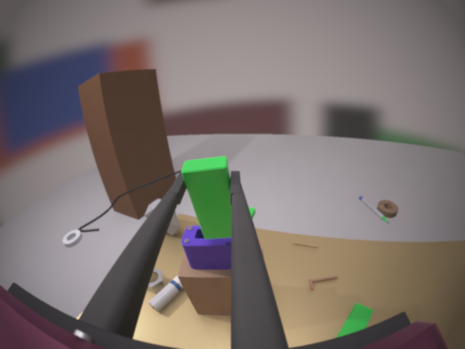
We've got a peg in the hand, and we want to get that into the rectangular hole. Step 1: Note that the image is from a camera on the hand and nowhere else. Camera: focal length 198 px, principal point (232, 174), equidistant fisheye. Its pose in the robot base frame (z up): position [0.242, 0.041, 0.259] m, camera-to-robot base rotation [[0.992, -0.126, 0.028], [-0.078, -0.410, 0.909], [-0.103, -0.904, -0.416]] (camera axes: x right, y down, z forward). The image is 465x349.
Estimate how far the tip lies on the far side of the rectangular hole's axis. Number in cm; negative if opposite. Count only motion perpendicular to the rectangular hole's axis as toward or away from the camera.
-1.6
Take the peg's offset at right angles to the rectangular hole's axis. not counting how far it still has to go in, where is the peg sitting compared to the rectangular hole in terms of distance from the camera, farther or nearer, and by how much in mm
nearer, 16 mm
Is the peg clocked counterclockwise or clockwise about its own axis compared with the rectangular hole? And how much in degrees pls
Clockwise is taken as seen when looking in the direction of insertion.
counterclockwise, 2 degrees
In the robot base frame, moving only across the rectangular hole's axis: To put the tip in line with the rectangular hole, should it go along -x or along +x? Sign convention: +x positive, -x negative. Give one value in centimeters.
-1.1
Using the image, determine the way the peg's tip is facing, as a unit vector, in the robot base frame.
[0.03, 0.20, -0.98]
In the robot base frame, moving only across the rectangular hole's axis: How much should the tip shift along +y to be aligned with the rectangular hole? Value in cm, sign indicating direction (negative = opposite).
+1.5
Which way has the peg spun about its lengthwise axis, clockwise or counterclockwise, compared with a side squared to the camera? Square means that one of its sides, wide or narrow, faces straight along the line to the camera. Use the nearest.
clockwise
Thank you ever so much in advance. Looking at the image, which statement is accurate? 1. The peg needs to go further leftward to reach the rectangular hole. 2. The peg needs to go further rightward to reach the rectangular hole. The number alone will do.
1
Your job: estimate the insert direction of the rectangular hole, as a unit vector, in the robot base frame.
[0.00, 0.00, -1.00]
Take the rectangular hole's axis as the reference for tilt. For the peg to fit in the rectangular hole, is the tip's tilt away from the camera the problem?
Yes
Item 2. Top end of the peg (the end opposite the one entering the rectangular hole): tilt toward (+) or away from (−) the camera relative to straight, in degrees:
11°
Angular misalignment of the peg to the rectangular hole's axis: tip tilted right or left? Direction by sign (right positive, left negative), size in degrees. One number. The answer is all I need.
+3
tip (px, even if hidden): (221, 232)
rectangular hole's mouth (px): (210, 233)
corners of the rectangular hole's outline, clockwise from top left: (197, 229), (225, 227), (224, 237), (194, 238)
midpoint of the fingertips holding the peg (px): (209, 176)
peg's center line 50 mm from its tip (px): (209, 184)
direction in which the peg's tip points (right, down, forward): [0.12, 0.80, 0.59]
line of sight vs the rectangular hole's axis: 50 degrees
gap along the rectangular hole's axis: 1.2 cm
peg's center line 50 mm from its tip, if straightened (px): (211, 175)
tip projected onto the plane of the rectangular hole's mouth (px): (223, 243)
